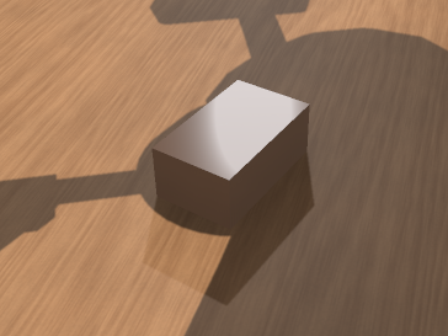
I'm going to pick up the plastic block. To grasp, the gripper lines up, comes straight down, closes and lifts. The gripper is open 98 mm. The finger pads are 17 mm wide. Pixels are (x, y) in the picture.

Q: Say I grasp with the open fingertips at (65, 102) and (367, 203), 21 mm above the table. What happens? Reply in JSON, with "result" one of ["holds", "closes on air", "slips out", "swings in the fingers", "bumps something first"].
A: {"result": "closes on air"}
